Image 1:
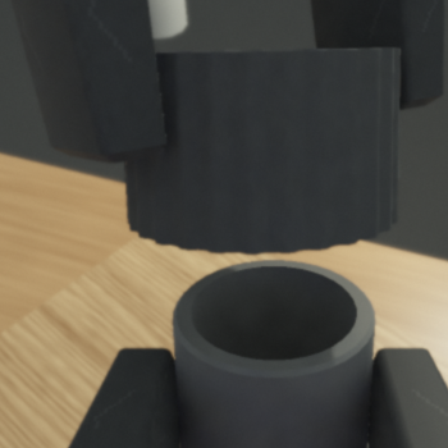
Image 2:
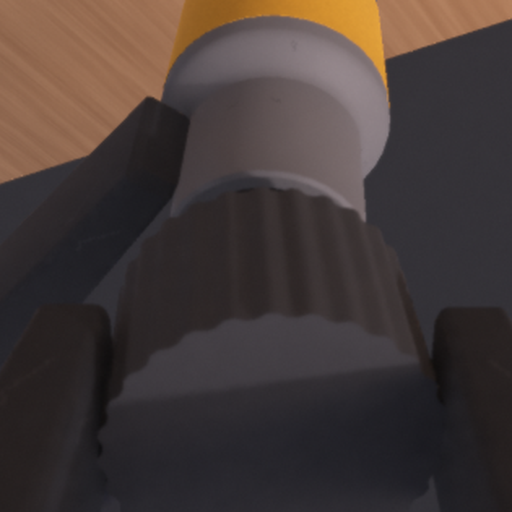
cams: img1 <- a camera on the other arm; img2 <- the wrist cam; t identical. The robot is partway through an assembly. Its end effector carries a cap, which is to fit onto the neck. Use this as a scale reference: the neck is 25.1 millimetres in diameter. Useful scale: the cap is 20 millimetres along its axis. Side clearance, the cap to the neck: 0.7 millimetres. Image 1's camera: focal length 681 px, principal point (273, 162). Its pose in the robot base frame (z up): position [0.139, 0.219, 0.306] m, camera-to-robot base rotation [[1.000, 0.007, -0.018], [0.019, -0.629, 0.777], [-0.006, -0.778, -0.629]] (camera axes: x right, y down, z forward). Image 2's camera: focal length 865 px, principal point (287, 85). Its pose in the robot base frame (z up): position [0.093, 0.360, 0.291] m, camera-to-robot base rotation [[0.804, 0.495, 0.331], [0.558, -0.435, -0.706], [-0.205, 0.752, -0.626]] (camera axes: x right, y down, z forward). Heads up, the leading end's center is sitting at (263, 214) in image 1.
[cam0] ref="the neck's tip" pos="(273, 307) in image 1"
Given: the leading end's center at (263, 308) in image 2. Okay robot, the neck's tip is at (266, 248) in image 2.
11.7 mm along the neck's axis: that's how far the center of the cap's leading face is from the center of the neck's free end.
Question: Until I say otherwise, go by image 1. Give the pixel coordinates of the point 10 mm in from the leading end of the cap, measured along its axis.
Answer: (261, 133)
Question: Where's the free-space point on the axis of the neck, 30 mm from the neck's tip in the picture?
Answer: (273, 71)
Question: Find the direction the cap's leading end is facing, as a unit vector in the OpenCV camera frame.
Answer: [0.02, 0.99, 0.17]
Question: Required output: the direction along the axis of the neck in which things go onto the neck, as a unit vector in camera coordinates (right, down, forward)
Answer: [0.00, 0.93, 0.36]
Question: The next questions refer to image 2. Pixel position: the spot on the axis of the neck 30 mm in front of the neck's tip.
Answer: (252, 476)
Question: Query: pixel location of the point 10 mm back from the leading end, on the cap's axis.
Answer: (269, 373)
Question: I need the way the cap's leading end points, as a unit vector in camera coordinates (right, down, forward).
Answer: [-0.08, -0.43, 0.90]
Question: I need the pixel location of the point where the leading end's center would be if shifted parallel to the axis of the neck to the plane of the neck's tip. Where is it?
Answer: (268, 233)
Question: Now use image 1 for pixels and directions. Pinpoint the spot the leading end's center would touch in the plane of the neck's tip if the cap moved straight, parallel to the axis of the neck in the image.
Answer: (263, 297)
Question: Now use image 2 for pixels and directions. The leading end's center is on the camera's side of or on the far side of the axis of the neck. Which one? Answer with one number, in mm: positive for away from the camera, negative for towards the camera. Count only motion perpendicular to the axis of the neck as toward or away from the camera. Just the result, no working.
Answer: -3
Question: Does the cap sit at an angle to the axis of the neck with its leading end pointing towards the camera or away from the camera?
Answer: Away
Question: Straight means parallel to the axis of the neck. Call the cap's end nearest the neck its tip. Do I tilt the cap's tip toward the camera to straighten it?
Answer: Yes.
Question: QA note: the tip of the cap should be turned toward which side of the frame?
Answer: Right
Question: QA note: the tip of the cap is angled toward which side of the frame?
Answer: Left
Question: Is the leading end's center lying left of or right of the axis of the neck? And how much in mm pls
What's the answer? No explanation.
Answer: 0 mm
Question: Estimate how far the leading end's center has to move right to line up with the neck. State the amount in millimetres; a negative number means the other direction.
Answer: 0
